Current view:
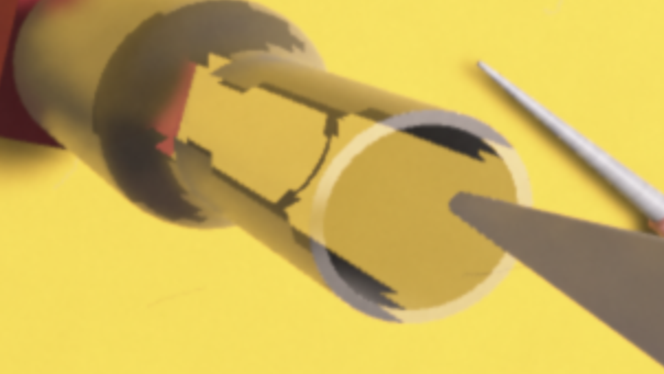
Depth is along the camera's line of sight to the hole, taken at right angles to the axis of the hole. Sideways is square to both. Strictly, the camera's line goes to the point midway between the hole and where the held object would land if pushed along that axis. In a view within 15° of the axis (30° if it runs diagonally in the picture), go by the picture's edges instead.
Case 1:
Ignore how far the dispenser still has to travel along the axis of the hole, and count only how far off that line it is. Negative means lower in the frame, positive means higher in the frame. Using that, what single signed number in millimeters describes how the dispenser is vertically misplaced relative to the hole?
+3 mm
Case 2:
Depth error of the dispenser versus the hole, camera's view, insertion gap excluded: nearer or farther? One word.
nearer
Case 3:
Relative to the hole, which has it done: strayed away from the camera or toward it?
toward
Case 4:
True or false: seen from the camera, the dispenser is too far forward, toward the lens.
True
